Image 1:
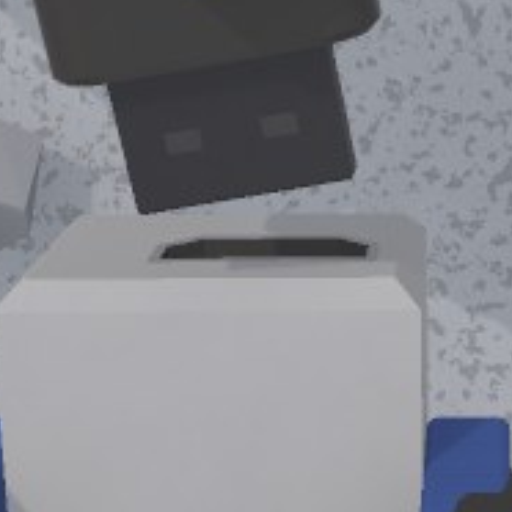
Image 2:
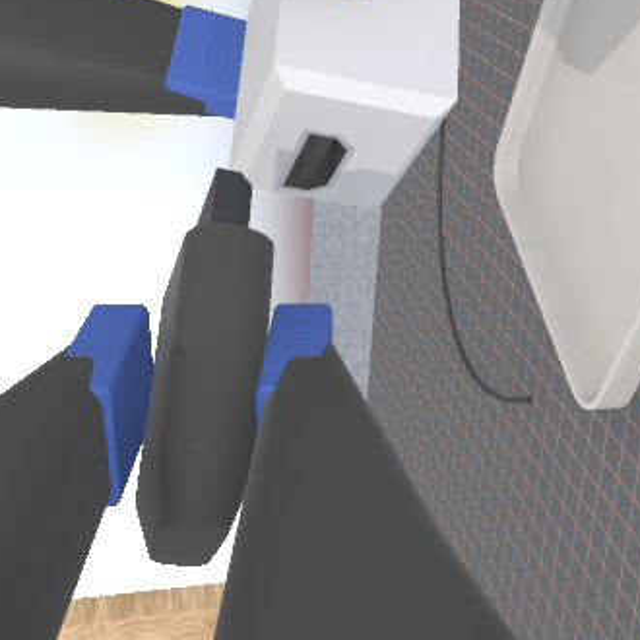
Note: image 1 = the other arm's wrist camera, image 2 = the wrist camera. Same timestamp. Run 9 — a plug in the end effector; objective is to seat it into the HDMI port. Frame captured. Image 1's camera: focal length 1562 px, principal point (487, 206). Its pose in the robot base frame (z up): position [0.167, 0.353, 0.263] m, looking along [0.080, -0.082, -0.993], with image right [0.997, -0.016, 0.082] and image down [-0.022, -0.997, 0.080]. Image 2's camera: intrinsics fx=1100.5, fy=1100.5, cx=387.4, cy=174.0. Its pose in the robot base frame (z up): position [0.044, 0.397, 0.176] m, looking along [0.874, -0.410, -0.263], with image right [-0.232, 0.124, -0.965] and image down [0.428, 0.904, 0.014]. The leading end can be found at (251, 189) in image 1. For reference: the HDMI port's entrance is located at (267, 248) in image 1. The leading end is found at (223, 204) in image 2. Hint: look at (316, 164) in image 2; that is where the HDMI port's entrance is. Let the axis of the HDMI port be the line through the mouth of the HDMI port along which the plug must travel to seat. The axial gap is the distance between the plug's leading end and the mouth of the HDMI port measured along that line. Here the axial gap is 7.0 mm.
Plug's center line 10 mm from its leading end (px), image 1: (217, 38)
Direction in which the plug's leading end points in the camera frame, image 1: [0.17, 0.95, 0.26]
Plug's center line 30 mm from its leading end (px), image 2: (197, 454)
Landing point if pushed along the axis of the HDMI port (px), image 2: (230, 150)
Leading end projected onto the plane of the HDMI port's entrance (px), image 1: (255, 291)
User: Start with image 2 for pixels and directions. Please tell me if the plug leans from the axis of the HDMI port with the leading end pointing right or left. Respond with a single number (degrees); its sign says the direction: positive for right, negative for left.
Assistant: -1
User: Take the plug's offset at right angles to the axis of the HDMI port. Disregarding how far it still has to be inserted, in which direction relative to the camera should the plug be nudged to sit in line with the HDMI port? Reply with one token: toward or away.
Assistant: away
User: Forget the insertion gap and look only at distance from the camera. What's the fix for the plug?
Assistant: Move it away from the camera.
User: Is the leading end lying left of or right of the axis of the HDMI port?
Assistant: Left
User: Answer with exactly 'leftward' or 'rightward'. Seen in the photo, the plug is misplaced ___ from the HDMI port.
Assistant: leftward
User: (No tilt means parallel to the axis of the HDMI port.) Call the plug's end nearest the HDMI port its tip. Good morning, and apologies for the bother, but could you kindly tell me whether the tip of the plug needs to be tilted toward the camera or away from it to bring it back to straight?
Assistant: Toward
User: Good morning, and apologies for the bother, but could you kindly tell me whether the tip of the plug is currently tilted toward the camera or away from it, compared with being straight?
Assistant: Away
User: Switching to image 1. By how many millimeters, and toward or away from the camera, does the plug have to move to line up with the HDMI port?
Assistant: 10.2 mm away from the camera.
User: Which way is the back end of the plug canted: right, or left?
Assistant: It's canted left.
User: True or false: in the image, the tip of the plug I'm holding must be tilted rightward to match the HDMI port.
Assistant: False
